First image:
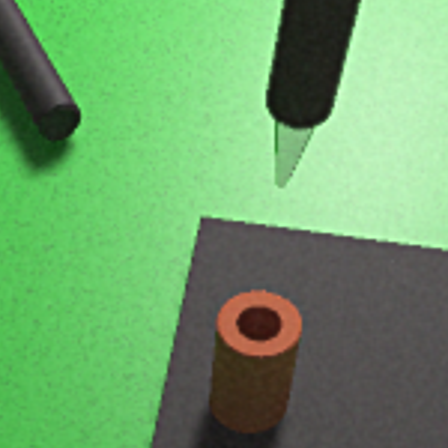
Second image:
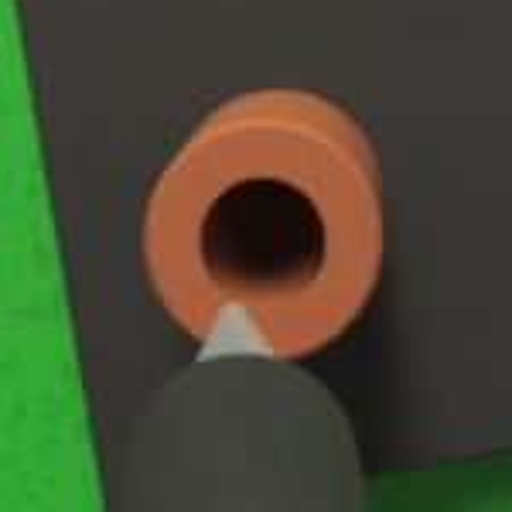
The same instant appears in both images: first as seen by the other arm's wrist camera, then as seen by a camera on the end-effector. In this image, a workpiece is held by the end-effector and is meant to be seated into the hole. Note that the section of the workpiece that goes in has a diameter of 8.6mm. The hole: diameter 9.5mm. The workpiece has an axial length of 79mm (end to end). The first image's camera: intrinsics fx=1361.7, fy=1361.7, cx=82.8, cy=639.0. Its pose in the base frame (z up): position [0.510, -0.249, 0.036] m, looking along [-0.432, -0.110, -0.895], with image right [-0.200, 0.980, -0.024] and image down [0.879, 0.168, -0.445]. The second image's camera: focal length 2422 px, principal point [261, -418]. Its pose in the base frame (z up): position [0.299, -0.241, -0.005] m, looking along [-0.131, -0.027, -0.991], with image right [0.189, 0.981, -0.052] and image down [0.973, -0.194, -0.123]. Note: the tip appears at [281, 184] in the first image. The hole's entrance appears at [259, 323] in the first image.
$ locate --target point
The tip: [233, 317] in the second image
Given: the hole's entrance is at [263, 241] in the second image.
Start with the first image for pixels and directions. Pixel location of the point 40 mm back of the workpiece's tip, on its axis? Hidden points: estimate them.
[316, 26]
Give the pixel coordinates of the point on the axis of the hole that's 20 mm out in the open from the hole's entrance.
[268, 256]
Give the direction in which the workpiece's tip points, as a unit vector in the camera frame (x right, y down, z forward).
[0.01, 0.29, 0.96]
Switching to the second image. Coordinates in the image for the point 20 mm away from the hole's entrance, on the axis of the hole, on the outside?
[247, 286]
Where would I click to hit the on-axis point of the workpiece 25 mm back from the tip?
[242, 485]
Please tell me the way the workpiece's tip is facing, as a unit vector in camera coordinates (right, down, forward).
[-0.03, -0.02, 1.00]
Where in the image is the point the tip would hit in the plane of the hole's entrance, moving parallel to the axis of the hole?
[266, 227]
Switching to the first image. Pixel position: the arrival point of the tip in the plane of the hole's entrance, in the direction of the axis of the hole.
[262, 319]
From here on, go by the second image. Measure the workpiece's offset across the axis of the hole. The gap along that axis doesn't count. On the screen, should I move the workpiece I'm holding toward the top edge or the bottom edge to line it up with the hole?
bottom
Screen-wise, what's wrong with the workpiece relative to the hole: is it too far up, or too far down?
It's too far up on the screen.
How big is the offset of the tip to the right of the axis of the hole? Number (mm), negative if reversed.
0.2
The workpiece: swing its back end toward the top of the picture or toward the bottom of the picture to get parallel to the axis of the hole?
up
